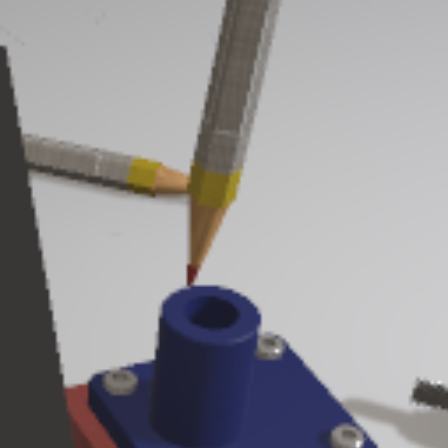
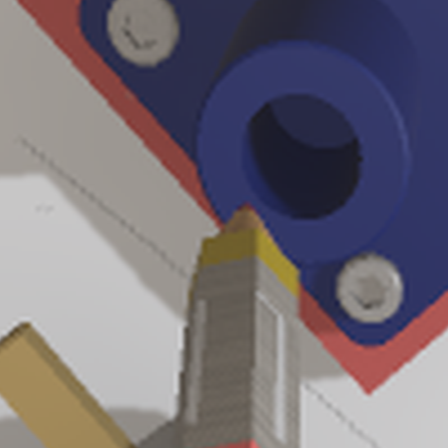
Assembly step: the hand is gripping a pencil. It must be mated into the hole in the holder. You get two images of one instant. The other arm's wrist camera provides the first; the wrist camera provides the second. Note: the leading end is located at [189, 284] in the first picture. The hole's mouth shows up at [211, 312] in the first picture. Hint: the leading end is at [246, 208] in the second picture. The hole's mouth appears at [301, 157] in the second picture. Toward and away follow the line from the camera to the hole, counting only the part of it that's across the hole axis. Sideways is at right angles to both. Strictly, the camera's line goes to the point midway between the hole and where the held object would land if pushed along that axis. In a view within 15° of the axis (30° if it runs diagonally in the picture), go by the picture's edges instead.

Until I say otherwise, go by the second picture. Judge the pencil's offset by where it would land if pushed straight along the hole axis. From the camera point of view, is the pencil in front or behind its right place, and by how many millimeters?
Behind, 3.8 mm
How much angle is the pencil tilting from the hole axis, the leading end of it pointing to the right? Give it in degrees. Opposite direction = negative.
-5
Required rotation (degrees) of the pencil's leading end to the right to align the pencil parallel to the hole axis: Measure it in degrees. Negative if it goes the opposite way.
5
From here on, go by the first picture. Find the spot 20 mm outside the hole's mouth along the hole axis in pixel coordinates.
[222, 221]
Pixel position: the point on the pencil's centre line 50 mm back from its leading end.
[244, 45]
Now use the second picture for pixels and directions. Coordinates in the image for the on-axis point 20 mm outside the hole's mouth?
[279, 227]
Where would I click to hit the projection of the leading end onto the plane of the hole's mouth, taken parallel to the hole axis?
[254, 185]
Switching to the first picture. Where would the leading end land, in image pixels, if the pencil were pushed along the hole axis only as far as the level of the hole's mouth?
[186, 314]
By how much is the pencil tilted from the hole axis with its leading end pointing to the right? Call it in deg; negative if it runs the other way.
-5
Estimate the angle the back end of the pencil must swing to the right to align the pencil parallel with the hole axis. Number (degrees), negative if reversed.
-5
